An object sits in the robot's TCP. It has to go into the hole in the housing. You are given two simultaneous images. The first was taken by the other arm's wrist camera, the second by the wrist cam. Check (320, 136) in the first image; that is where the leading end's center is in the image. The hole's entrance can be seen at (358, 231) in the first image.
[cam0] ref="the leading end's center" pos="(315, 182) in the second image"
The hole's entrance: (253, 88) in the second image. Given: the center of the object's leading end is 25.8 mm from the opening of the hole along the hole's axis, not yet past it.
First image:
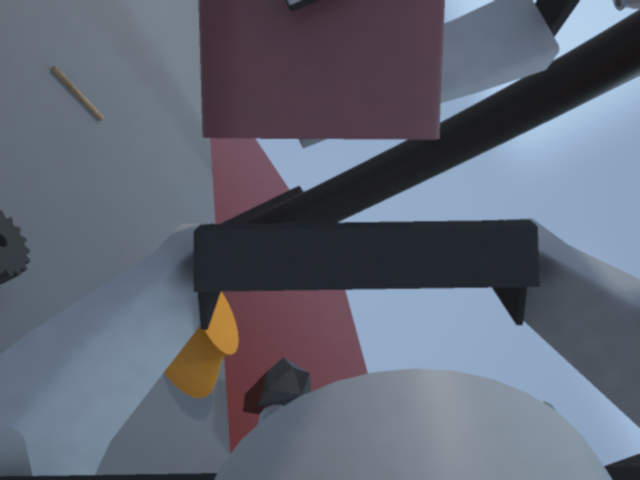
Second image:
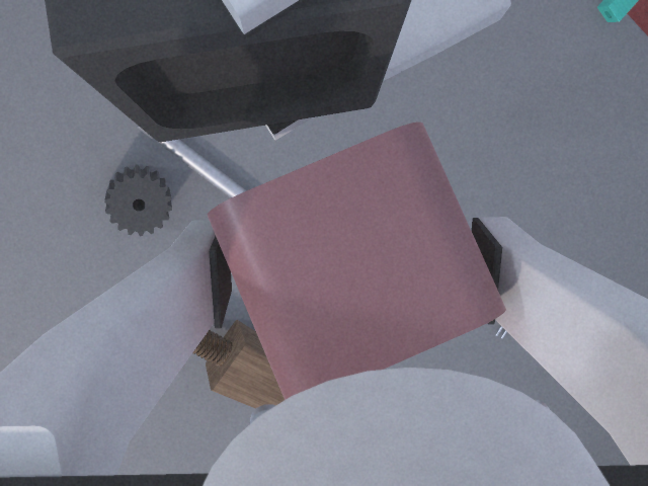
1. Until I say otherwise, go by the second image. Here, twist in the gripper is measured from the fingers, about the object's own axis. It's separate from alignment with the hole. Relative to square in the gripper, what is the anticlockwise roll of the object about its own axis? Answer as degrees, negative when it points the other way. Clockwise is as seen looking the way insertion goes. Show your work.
Across its leading end, its midline runs from (219, 223) to (411, 142)
Square in the fingers, that would run from (218, 223) to (411, 142)
So it's rolled about 0°
Answer: 0
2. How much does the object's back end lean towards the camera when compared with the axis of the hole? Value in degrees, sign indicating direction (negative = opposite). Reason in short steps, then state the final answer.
If it were straight, the object would be seen about 82° from end-on
It's seen about 81° from end-on
Its back end leans 82 - 81 = 1° nearer to the camera, so its leading end points further from the camera
Answer: 1
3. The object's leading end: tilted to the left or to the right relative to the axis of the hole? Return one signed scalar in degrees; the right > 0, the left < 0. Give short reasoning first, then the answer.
Leading end at (315, 182)
50 mm back along its center line: (387, 347)
If it were straight, that would be at (345, 359)
The difference has a component of 42.7 px to the right
At about 3.62 px/mm, that's 42.7 / 3.62 = 11.8 mm
Its back end leans asin(11.8 / 50) = 14° that way, so its leading end points to the left
Answer: -14
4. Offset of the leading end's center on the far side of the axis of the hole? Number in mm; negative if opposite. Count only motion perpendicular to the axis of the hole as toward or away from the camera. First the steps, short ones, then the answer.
The second image: leading end at (315, 182), hole at (253, 88)
The first image: leading end at (320, 136), hole at (358, 231)
Let g be the gap along the axis, d the offset away from the second image's camera, and s the offset to the right in the second image
s ≈ 12.4 mm
In the second image it looks 27.7 mm out along the axis: 0.95 g + 0.3 d - 0.01 s = 27.7
In the first image it looks -10.1 mm across the axis (right is positive): -1.0 d + 0.06 s = -10.1
Solving: g = 25.9 mm, d = 10.8 mm
Answer: 10.8
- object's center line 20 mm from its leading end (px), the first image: (321, 62)
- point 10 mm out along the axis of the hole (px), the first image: (358, 198)
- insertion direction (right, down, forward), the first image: [0.01, 1.00, -0.05]
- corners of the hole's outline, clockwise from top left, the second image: (99, 68), (379, 23), (358, 101), (166, 133)
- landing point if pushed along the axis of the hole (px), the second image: (300, 93)
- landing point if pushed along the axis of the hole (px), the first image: (322, 229)
